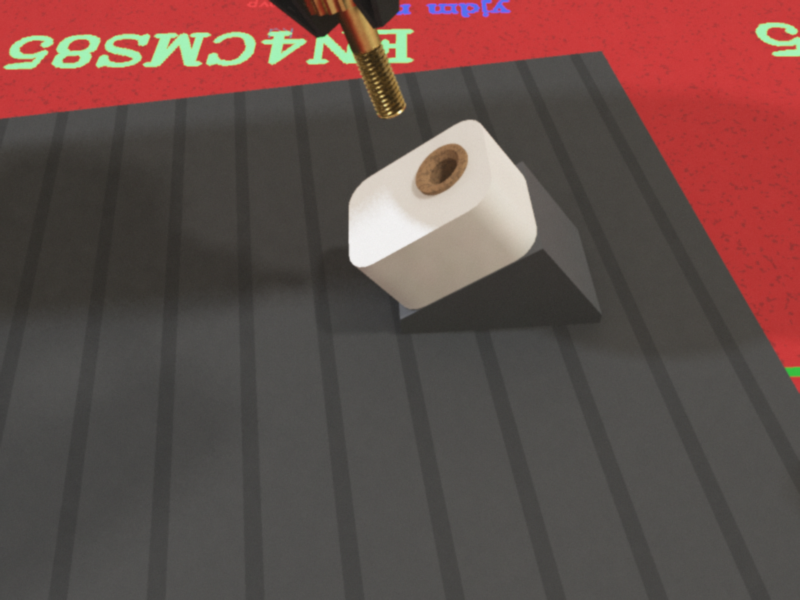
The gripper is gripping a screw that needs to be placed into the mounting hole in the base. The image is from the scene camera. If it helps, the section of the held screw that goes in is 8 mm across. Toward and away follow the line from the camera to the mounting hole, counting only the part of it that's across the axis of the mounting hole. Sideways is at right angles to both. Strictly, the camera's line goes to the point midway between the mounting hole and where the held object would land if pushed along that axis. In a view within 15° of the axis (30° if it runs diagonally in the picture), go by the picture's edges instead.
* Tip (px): [392, 110]
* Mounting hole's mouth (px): [439, 167]
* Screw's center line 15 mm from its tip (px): [371, 59]
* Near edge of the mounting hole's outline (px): [446, 174]
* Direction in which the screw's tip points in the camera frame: [0.33, 0.69, 0.64]
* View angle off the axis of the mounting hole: 55 degrees
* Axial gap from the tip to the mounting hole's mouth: 24.2 mm
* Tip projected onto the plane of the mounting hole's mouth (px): [443, 167]

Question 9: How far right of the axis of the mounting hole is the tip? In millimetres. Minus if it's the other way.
+1.0

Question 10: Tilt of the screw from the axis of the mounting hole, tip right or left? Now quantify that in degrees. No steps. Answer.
19 degrees left

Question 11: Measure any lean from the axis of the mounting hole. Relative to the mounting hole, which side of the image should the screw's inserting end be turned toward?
Right

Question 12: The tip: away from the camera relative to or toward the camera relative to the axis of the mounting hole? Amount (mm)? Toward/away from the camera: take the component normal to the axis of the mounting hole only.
1.2 mm toward

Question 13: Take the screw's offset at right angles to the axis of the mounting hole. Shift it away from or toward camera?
Away
